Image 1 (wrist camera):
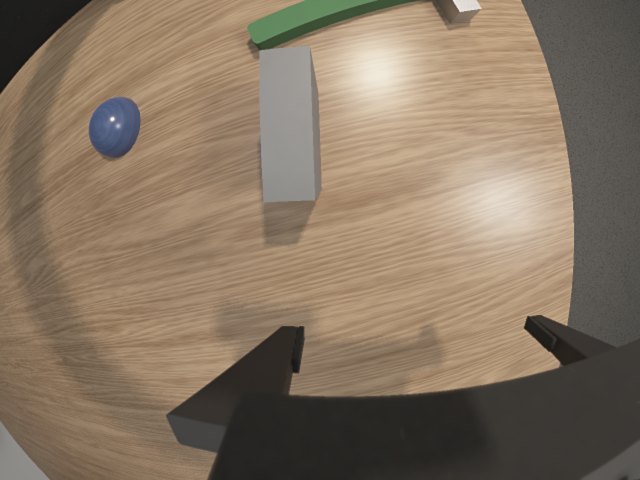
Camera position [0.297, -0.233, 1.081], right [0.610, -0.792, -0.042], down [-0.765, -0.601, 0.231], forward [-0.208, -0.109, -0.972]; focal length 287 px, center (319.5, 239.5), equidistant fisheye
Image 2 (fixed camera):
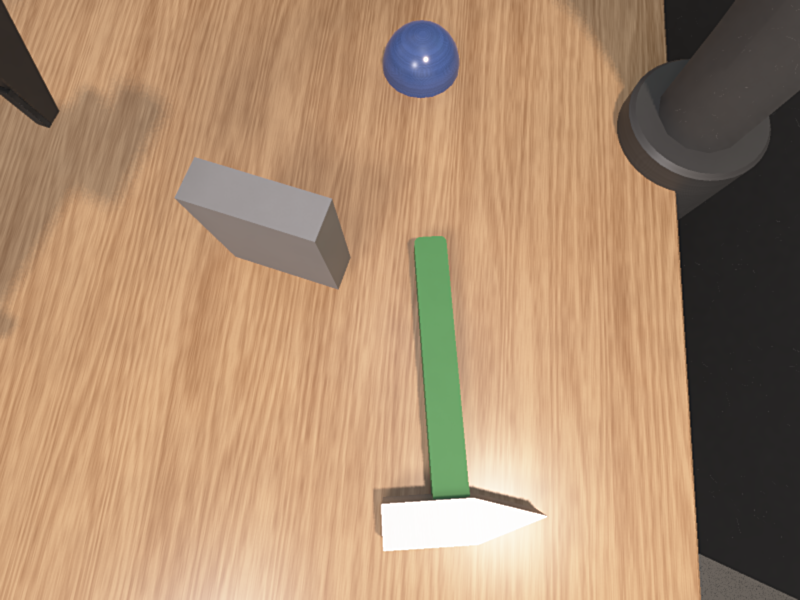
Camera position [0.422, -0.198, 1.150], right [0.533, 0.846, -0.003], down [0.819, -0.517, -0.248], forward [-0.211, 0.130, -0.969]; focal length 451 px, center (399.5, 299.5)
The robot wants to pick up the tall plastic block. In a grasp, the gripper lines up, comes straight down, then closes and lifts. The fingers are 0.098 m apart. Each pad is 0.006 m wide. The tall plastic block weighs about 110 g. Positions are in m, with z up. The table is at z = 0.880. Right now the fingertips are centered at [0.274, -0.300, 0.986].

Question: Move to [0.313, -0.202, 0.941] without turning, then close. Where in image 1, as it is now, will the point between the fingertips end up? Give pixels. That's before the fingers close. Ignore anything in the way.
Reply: [301, 109]

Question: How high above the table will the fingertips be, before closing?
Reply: 0.061 m

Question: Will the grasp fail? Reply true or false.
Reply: false

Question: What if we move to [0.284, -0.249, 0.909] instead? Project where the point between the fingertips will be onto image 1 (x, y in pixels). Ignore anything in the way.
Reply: [339, 207]

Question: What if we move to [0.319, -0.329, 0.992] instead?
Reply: [543, 289]

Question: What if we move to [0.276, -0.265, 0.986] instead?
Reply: [365, 276]

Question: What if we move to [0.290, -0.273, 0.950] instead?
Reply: [389, 238]
